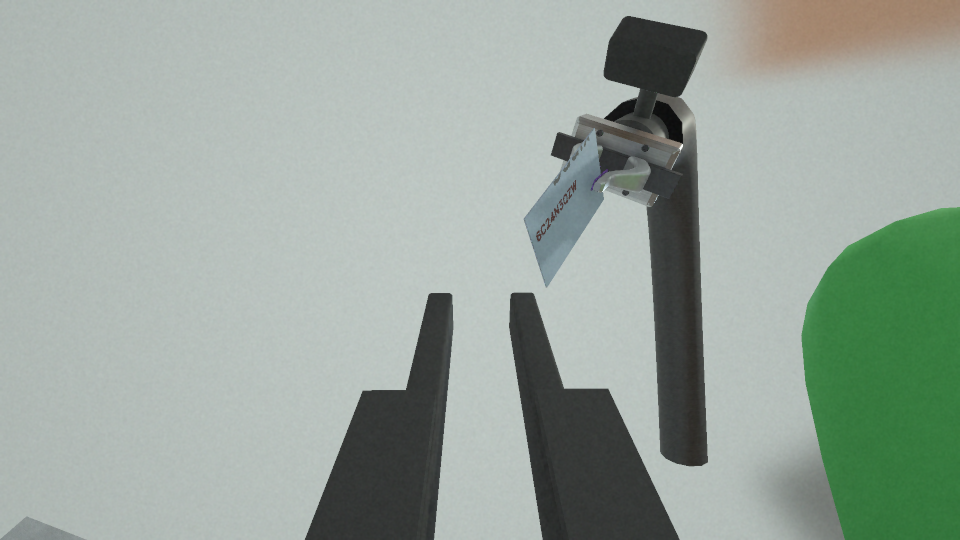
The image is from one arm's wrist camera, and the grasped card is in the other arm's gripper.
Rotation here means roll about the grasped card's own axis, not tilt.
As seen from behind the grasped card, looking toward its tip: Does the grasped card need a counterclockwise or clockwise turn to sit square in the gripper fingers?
Counterclockwise
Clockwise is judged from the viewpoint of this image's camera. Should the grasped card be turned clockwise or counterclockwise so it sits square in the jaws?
Clockwise
